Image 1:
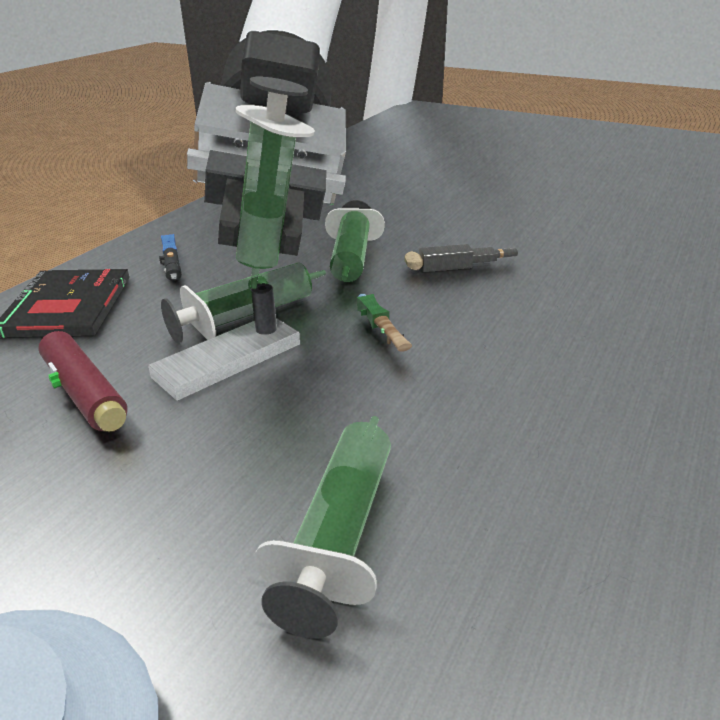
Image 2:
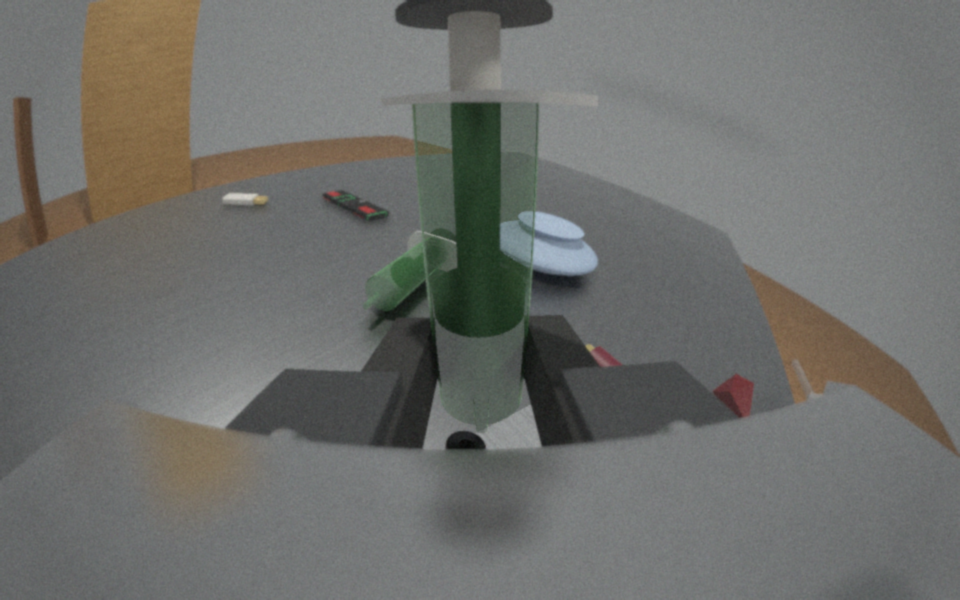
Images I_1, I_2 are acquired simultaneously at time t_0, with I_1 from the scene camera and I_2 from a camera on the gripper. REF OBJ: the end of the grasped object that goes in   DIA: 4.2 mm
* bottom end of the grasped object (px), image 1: (253, 287)
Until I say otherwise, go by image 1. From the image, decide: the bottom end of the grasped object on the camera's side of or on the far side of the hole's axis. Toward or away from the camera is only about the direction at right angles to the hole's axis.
camera's side
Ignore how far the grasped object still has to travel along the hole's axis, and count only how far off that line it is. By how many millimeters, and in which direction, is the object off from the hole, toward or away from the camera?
4.1 mm toward the camera
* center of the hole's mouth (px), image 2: (466, 445)
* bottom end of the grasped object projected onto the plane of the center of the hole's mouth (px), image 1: (253, 292)
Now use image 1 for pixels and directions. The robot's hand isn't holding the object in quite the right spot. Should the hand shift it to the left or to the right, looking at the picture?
It should shift it to the right.
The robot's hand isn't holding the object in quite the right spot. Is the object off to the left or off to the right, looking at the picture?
It's off to the left.
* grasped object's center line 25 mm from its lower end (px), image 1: (259, 242)
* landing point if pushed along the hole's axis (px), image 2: (479, 435)
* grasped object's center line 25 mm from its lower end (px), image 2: (480, 367)
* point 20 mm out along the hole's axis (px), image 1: (258, 253)
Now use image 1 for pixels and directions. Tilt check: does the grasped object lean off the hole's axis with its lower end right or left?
left
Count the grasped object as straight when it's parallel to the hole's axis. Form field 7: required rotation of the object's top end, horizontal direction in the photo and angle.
Left, 12°
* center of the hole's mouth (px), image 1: (261, 288)
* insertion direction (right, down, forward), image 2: [-0.20, 0.83, 0.52]
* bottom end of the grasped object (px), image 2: (481, 429)
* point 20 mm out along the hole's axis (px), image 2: (479, 401)
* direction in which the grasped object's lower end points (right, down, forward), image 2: [0.02, 0.84, 0.54]
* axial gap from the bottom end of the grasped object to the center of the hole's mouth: 3.0 mm
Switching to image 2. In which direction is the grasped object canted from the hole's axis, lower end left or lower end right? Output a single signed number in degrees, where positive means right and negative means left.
12
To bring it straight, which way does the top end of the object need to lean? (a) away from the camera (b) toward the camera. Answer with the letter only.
a
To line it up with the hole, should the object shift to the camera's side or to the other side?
the camera's side
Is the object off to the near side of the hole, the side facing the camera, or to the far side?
far
